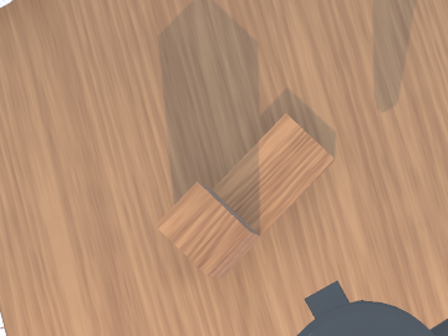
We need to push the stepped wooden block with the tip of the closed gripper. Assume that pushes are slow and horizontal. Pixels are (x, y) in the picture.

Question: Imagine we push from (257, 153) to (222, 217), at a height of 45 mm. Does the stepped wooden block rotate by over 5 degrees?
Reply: No
